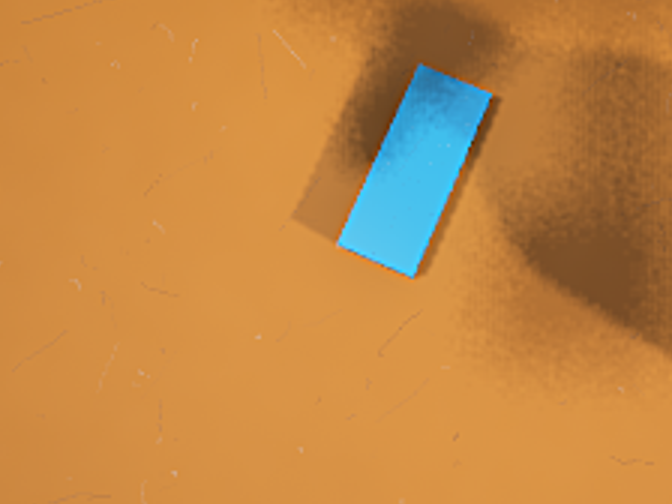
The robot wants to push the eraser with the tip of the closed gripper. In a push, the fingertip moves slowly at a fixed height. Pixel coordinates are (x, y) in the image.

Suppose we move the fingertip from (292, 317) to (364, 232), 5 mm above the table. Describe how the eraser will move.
It slides along with almost no turn.
